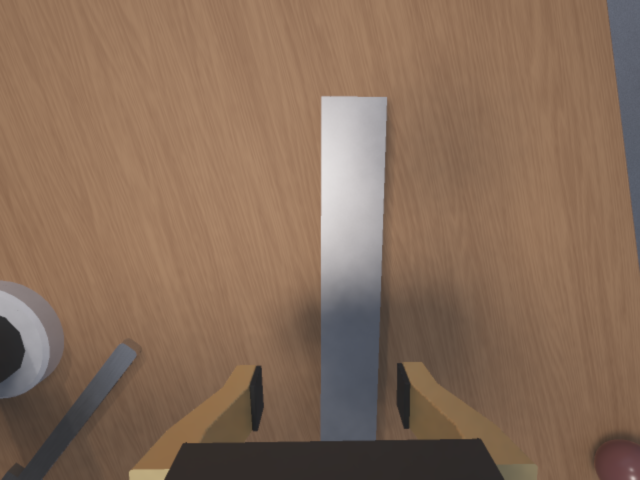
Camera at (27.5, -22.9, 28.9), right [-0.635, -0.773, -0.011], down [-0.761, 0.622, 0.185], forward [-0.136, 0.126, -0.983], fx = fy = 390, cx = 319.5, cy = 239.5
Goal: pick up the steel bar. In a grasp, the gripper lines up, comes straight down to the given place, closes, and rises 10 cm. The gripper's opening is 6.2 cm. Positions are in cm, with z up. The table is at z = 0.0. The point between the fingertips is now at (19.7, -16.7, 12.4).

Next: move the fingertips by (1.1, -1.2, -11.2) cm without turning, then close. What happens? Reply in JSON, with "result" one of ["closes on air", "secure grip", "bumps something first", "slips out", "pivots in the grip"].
{"result": "bumps something first"}

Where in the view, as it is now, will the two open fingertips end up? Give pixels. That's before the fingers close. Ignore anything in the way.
(288, 282) and (372, 280)
